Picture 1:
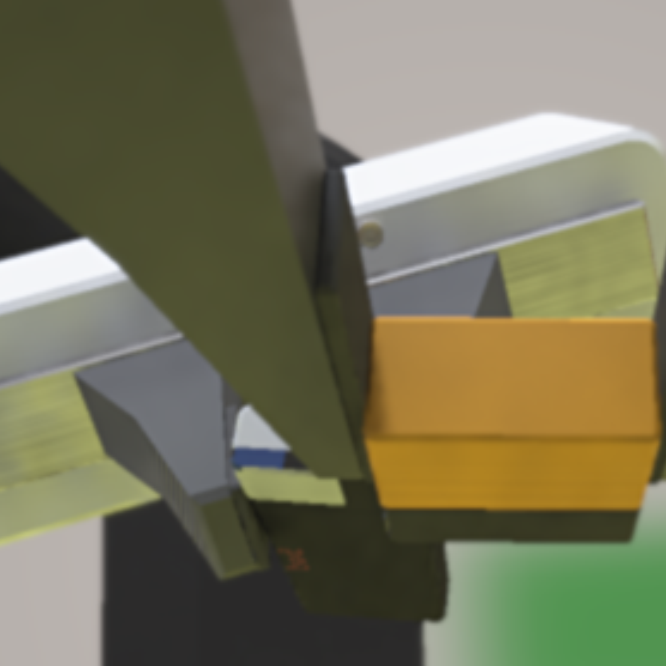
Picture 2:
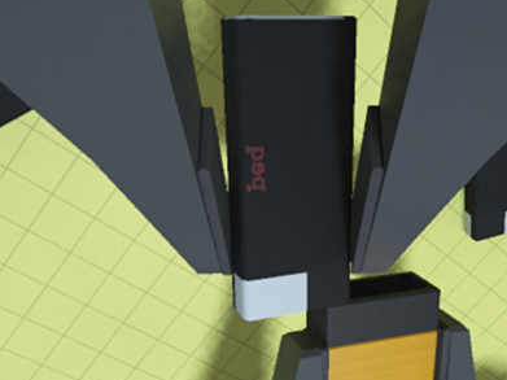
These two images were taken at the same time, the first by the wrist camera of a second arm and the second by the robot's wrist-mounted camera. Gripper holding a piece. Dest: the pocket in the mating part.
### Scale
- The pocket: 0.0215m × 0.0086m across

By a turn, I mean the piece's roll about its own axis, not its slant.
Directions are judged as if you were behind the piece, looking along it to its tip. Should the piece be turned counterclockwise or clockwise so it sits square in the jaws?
clockwise

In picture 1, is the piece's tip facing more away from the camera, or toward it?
toward

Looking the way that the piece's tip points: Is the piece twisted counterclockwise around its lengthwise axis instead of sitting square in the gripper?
yes
